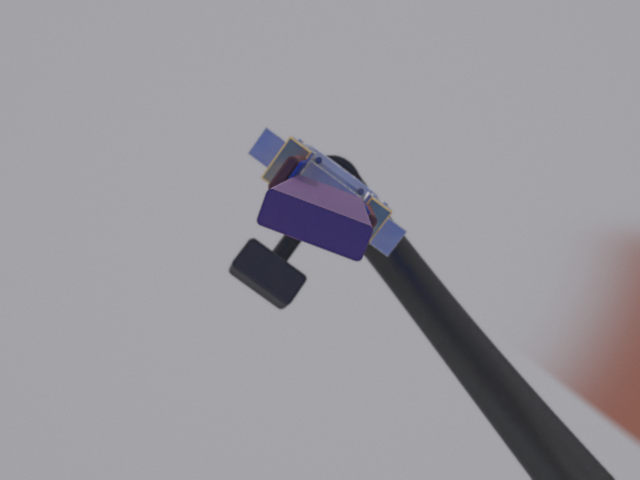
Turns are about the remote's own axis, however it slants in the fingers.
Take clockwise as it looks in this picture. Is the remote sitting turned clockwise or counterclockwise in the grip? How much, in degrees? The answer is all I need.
counterclockwise, 16 degrees
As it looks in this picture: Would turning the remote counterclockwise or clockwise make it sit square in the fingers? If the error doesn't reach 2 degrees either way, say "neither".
clockwise
